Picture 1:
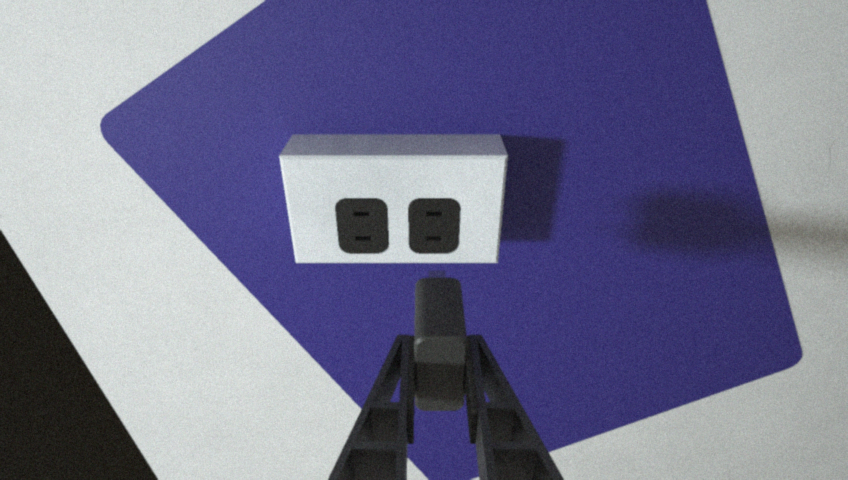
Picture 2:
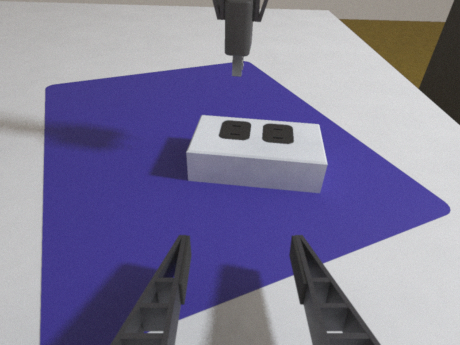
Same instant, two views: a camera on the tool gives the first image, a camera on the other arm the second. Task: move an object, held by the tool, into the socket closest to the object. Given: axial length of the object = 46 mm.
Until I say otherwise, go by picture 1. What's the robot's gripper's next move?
It's lined up and straight, so push it straight in.
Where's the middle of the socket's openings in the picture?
[434, 226]
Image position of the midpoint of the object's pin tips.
[436, 285]
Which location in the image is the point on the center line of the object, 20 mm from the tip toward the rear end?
[437, 320]
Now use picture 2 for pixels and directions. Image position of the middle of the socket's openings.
[235, 129]
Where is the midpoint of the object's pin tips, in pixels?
[237, 72]
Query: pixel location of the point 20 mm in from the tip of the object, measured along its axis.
[238, 42]
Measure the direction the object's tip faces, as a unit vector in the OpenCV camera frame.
[-0.03, 0.79, 0.61]
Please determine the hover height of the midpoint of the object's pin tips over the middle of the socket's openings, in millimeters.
44.3
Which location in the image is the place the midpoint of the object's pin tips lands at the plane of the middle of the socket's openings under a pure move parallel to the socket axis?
[235, 129]
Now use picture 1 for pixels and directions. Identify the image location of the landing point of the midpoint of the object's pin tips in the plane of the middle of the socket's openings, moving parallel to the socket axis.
[434, 226]
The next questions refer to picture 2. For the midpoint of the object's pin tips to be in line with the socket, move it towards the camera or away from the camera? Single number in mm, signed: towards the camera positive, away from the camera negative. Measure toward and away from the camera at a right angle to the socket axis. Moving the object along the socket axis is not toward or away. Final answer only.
0.0
